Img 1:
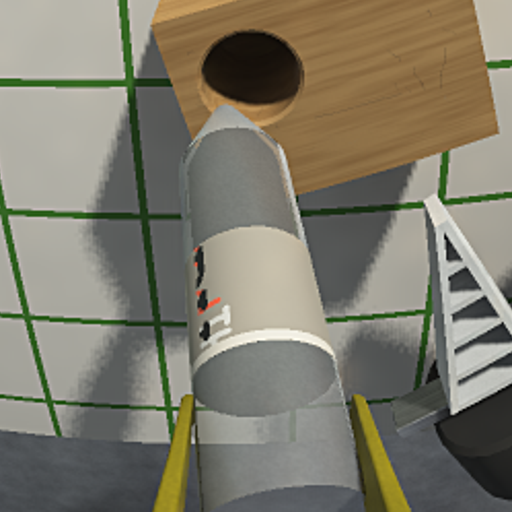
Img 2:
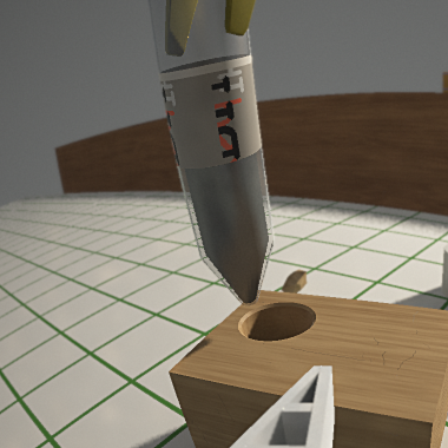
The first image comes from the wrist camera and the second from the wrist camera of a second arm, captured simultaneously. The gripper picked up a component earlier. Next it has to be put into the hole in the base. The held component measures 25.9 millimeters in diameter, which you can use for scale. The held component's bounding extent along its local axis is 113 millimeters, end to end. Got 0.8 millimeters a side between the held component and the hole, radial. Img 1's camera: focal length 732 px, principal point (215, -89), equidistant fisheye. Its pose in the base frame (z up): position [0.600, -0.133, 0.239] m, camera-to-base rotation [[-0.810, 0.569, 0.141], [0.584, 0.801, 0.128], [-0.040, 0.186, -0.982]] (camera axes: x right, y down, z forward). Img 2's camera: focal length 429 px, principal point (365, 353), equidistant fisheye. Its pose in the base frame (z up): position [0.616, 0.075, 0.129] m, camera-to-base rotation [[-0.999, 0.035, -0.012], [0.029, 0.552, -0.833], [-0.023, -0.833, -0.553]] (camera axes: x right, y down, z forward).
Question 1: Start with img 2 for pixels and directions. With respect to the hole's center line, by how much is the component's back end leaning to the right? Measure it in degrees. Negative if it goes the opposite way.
-3
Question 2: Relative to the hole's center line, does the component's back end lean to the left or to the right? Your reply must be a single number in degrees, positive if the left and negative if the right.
3
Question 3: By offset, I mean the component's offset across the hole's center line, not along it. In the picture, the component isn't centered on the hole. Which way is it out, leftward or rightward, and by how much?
Leftward, 9 mm
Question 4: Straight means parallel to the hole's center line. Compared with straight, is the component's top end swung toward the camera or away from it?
The top end is swung toward the camera.
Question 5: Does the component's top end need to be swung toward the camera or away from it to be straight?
The top end needs to be swung away from the camera.
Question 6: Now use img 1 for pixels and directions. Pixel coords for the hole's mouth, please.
(250, 79)
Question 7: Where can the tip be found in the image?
(225, 114)
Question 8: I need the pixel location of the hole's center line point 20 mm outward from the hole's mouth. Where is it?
(251, 112)
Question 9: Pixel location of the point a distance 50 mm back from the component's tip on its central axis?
(244, 248)
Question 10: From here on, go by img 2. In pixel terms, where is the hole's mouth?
(276, 320)
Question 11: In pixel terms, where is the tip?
(249, 300)
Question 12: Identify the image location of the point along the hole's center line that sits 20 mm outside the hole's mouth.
(270, 270)
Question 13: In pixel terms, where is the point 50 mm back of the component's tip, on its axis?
(222, 171)
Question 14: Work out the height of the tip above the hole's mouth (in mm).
9 mm
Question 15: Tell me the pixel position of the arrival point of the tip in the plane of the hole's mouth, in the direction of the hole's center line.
(253, 322)
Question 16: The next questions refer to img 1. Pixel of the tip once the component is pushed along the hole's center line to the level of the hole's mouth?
(226, 99)
